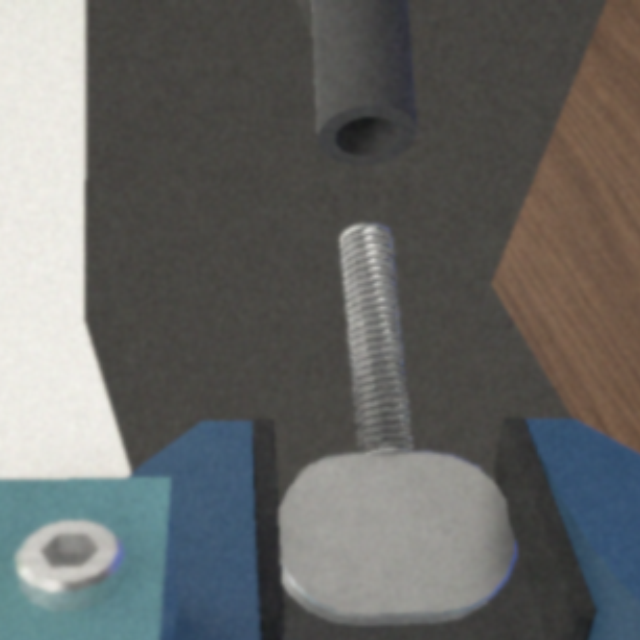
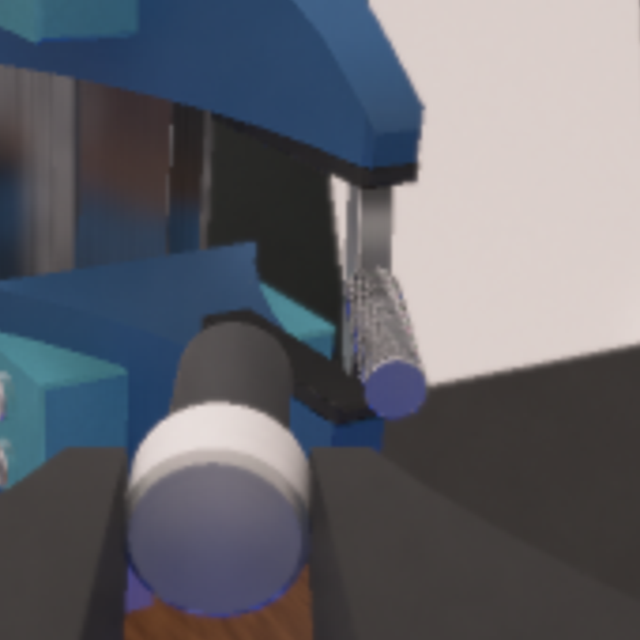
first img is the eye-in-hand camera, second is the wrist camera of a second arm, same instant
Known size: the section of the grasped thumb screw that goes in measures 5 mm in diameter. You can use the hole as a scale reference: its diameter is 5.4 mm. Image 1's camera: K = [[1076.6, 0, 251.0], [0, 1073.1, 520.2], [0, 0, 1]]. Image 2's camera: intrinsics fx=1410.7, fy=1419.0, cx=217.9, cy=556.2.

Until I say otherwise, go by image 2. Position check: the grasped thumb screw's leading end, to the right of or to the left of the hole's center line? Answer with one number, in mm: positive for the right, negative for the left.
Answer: 12
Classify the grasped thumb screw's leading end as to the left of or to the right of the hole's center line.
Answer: Right
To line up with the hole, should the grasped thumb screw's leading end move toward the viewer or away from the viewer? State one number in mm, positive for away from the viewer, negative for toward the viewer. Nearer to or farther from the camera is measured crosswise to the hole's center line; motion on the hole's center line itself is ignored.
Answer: -2
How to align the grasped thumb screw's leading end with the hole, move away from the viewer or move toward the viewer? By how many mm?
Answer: Toward, 2 mm
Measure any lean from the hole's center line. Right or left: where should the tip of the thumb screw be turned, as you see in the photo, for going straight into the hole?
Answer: left
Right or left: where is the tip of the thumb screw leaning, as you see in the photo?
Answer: right
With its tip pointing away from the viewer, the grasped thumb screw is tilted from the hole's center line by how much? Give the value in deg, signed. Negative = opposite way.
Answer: -1
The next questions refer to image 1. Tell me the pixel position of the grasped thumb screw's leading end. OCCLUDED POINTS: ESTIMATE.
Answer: (366, 237)
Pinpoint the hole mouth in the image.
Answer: (367, 136)
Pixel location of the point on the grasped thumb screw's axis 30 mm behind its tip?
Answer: (394, 544)
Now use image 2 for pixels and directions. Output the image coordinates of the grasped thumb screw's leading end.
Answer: (395, 389)
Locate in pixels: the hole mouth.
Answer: (234, 376)
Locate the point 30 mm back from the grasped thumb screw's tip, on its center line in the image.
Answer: (365, 265)
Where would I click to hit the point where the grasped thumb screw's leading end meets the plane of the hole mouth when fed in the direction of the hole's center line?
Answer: (397, 402)
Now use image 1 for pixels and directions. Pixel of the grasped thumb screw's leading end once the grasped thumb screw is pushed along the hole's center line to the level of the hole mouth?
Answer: (364, 214)
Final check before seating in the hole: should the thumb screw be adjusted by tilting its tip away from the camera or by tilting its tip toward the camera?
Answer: It should be adjusted by tilting its tip 2° toward the camera.
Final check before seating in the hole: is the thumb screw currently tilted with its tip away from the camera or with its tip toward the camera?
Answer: It is tilted with its tip 2° away from the camera.
